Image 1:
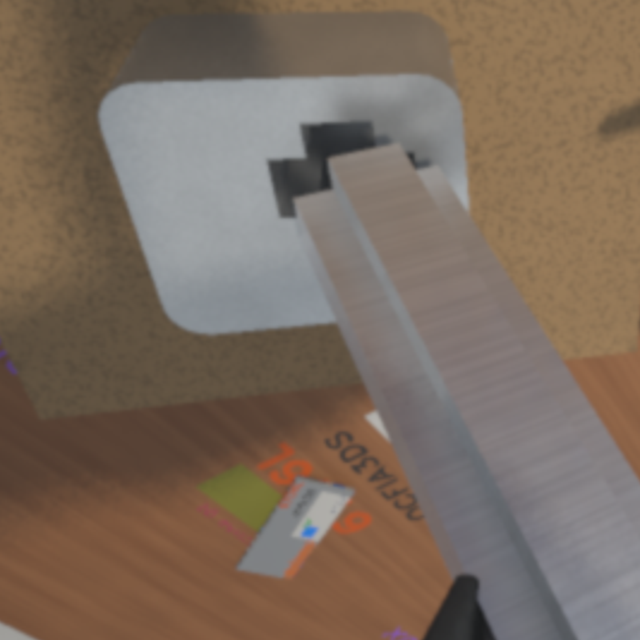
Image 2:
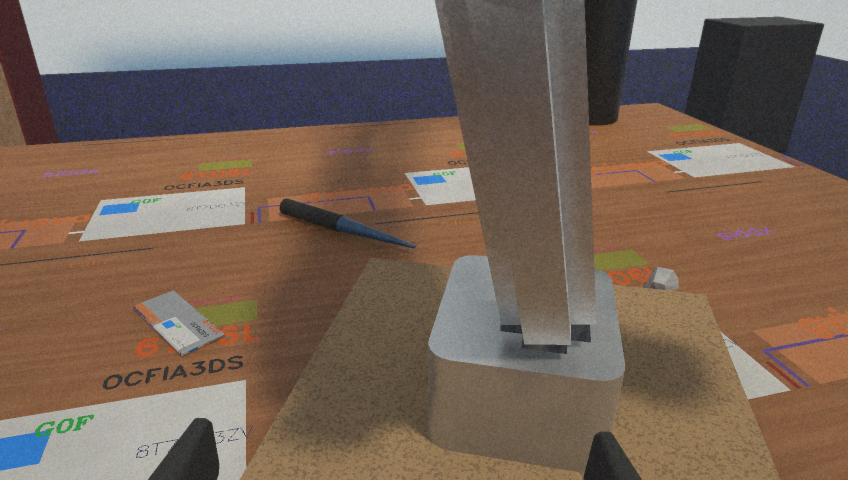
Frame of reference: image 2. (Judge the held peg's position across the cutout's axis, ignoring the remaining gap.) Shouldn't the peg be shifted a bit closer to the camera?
No
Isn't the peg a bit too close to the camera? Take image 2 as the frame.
Yes
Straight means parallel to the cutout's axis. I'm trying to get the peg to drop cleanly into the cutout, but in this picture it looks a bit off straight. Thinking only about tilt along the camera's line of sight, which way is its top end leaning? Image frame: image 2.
Toward the camera
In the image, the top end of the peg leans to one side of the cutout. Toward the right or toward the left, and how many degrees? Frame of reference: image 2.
Toward the left, 9°
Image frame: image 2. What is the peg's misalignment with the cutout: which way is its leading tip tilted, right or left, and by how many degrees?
Right, 9 degrees
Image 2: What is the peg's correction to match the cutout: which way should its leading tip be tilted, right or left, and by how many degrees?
Left, 9 degrees
